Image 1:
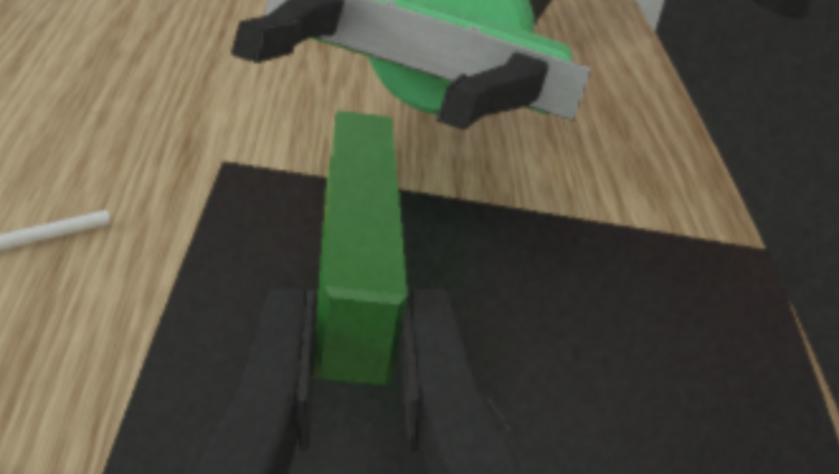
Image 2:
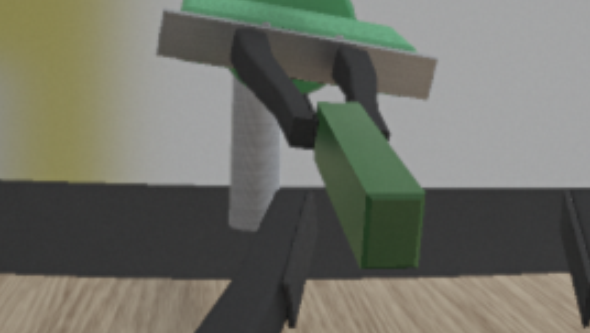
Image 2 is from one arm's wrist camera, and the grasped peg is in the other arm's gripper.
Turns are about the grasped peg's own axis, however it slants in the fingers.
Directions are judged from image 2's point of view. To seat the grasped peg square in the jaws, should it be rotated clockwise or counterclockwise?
clockwise
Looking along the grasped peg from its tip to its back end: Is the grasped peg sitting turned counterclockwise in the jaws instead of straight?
yes
